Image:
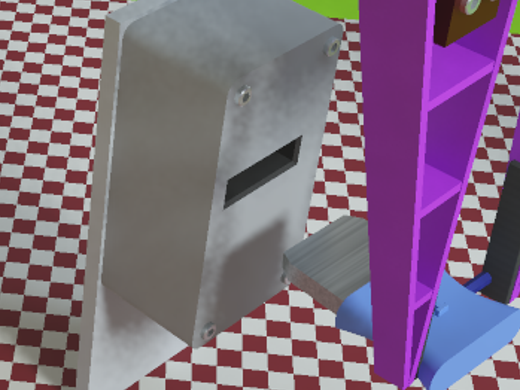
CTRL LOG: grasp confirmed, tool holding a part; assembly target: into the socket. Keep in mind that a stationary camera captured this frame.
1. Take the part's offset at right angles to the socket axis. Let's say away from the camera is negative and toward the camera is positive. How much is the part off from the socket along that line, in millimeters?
-8 mm
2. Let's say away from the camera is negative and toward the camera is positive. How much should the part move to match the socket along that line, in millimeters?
+8 mm
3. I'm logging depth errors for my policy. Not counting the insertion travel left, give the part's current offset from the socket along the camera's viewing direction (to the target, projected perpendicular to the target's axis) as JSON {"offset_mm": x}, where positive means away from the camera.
{"offset_mm": 8}
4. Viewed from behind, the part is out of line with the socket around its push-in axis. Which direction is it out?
Counterclockwise
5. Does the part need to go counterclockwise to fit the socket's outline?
No
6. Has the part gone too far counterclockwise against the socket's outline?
Yes
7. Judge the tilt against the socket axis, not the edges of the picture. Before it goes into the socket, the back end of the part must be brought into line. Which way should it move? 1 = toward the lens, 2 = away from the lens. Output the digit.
2
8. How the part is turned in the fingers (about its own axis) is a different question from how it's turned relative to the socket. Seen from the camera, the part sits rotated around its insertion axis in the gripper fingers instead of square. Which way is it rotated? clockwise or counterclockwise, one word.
counterclockwise
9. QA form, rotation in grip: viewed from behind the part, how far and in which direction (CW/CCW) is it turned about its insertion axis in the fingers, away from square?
5° CCW
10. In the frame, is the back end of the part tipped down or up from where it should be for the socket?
down
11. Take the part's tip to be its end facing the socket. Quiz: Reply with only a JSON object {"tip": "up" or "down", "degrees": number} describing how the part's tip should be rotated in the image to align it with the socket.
{"tip": "down", "degrees": 3}
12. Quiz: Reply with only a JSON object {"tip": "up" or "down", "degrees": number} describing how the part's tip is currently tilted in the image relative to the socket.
{"tip": "up", "degrees": 3}
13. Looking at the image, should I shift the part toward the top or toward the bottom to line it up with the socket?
Shift it toward the top of the image.
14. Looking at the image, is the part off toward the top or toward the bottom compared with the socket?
It's off toward the bottom of the image.
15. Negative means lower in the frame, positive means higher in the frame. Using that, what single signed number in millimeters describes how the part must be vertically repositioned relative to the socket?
+9 mm
